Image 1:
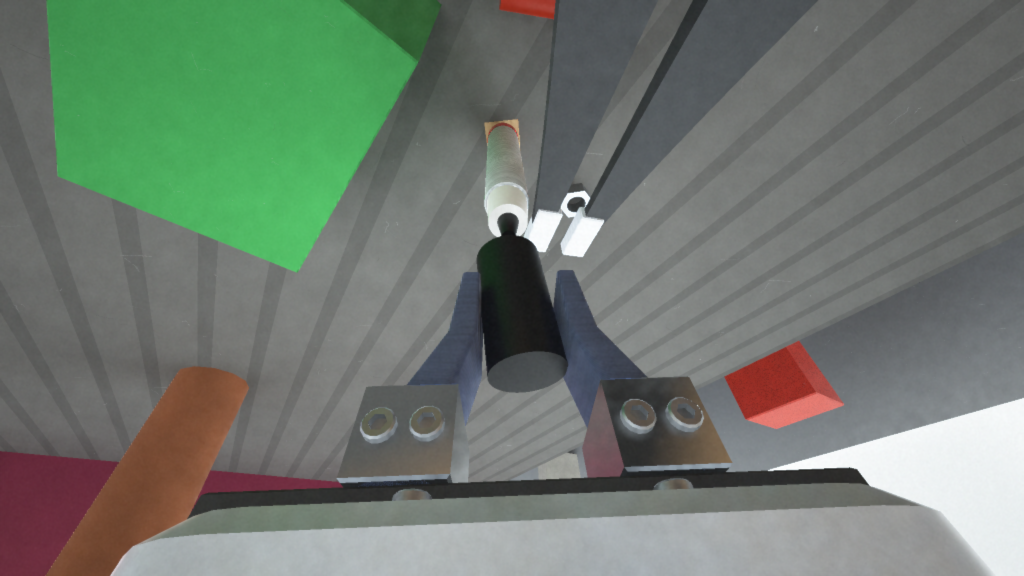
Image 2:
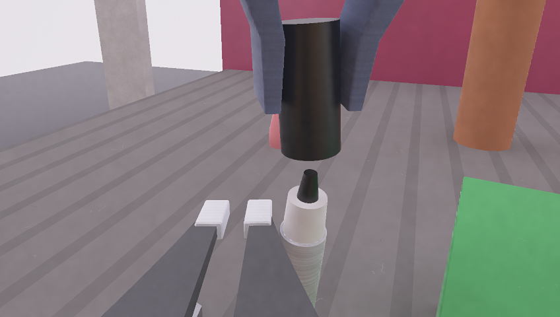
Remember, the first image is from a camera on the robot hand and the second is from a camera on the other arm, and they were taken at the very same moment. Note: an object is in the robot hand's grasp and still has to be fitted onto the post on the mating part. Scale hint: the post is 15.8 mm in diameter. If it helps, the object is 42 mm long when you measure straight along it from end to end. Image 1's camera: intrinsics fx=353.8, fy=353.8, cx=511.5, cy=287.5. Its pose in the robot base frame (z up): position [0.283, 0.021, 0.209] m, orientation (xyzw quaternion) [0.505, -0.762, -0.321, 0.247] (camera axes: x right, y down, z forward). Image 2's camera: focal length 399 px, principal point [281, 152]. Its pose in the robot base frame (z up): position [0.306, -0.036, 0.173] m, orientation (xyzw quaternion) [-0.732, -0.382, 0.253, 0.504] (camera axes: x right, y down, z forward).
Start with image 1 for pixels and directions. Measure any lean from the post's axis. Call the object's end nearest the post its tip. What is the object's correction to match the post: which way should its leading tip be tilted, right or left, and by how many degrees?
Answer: Right, 5 degrees

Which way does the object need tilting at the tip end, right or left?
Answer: Right

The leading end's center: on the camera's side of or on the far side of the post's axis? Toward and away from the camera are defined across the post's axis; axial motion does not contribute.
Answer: Far side

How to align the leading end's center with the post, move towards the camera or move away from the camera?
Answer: Towards

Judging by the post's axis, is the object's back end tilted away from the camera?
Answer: Yes

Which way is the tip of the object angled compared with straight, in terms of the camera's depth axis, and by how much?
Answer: Toward the camera, 10°
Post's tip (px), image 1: [508, 236]
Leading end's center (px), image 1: [507, 258]
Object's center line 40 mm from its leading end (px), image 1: [526, 365]
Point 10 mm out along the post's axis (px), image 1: [509, 252]
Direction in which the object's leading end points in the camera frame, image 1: [-0.13, -0.74, 0.66]
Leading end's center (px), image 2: [310, 149]
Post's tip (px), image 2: [310, 172]
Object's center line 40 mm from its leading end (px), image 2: [306, 28]
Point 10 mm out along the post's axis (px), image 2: [314, 147]
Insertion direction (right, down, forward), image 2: [-0.07, 0.86, 0.51]
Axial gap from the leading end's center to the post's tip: 0.65 cm
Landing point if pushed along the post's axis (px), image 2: [308, 165]
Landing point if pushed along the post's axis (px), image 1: [507, 248]

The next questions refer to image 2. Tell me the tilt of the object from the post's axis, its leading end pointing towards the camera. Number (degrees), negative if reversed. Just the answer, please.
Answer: 8

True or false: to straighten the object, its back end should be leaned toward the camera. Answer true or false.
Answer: true
